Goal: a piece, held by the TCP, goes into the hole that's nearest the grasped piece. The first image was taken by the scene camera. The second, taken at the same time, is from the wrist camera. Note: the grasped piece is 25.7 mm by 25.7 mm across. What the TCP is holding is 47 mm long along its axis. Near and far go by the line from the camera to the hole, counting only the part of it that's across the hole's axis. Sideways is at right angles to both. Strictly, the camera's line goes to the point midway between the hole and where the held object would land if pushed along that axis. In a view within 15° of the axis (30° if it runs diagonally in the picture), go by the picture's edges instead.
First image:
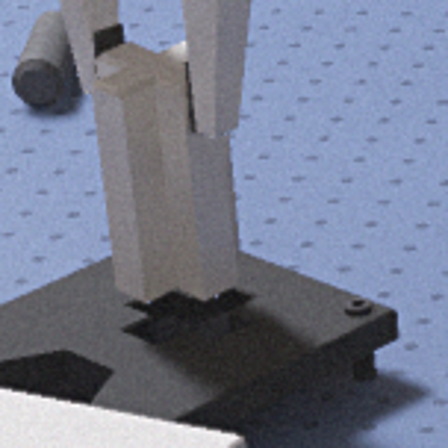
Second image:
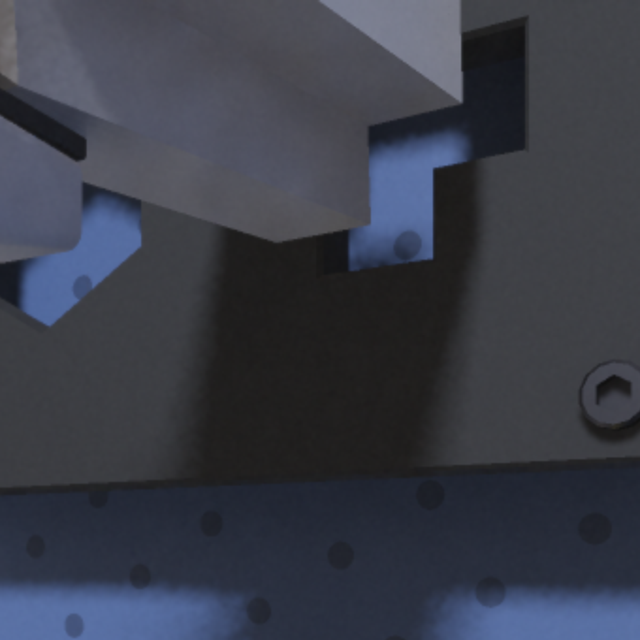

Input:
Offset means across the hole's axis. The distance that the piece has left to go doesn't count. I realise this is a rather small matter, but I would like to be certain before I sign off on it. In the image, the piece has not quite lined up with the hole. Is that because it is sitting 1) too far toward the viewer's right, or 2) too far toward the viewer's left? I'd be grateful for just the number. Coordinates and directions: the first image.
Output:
2

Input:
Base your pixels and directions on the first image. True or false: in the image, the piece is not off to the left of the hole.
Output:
False

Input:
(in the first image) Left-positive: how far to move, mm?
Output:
-1.2 mm

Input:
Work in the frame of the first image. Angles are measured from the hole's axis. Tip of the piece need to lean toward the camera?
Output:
Yes
